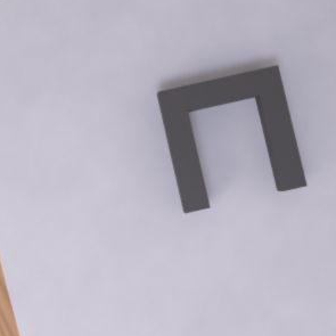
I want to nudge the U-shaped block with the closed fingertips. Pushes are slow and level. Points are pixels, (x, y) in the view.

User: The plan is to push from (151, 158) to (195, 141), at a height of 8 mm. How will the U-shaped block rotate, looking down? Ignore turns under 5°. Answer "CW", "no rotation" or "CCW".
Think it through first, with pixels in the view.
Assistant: In the view, it goes mostly right.
The center of mass is at (227, 128).
The push's line passes through the center of mass.
Pushing right, through the center of mass, slides it with almost no turn.
Answer: no rotation
